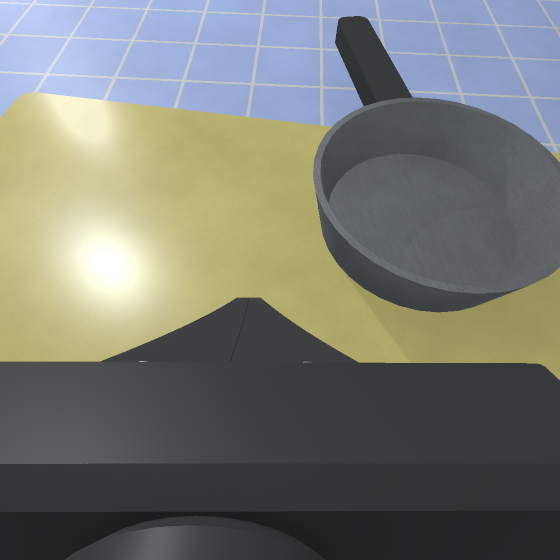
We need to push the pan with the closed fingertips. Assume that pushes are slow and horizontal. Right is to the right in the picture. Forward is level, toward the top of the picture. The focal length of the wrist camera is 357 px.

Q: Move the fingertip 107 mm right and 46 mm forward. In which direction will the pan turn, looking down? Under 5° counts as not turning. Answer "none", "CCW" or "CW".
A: CCW

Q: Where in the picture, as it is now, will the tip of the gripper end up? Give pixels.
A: [483, 214]

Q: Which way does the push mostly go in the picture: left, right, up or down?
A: right

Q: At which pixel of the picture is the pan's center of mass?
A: [419, 196]

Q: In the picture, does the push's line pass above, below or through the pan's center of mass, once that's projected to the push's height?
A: Below it
